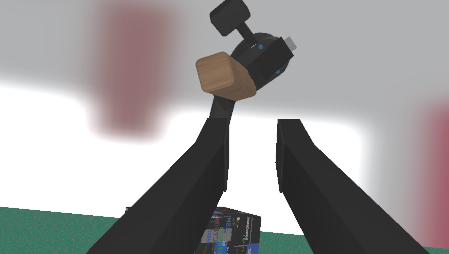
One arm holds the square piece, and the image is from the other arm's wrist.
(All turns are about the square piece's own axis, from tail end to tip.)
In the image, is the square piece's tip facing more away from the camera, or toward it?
toward

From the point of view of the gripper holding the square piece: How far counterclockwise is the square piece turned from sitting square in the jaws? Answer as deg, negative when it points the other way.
17
